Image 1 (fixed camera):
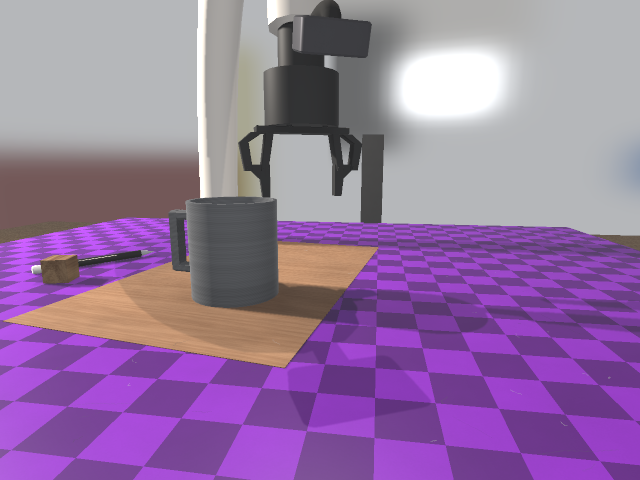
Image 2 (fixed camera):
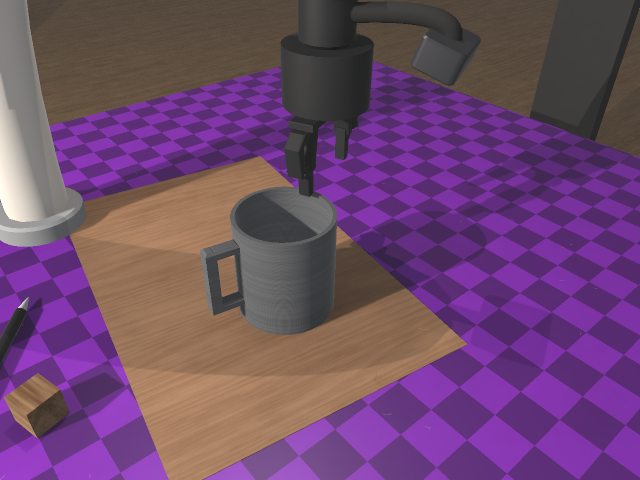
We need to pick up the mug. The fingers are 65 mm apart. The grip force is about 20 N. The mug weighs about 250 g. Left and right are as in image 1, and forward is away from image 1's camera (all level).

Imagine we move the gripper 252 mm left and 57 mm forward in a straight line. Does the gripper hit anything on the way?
No.
